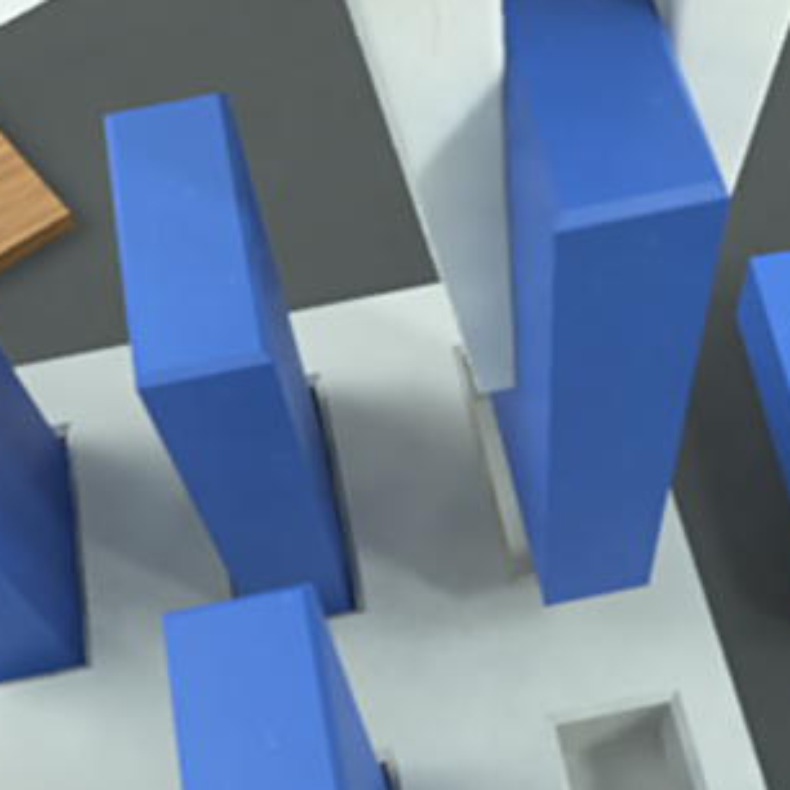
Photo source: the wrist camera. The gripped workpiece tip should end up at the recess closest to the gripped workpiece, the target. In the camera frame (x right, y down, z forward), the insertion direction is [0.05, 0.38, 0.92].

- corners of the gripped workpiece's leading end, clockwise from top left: (492, 383), (574, 366), (639, 584), (549, 602)
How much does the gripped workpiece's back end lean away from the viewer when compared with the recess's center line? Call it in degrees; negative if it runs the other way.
0
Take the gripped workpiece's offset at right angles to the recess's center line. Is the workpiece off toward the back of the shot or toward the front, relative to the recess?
Toward the front
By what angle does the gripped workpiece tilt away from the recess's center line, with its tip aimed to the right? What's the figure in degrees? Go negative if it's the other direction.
0
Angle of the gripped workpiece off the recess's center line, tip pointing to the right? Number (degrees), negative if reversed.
0
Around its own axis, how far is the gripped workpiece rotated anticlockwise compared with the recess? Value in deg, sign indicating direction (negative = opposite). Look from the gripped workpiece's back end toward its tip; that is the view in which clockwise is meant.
0
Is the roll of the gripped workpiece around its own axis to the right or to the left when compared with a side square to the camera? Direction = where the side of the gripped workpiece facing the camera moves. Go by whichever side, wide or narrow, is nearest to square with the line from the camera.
right
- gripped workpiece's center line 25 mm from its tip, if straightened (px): (570, 352)
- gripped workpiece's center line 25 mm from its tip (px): (568, 352)
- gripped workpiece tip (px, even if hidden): (562, 479)
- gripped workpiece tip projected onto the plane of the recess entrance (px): (560, 516)
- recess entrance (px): (540, 446)
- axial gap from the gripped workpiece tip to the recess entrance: 9.1 mm
